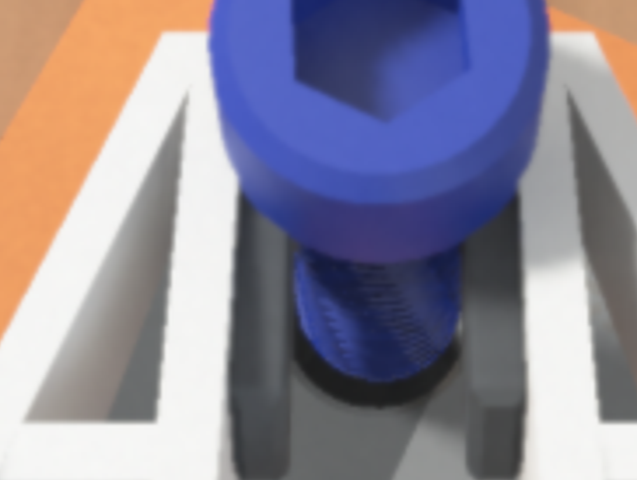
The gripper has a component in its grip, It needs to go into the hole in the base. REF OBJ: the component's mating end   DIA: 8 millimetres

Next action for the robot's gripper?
It's lined up and straight, so slide it straight in.
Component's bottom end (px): (380, 300)
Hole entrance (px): (376, 311)
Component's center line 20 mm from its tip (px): (379, 156)
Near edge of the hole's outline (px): (376, 406)
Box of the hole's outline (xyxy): [283, 221, 468, 406]
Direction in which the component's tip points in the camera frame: [0.00, 0.53, 0.85]
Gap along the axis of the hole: 3 mm
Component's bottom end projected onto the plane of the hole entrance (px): (380, 318)
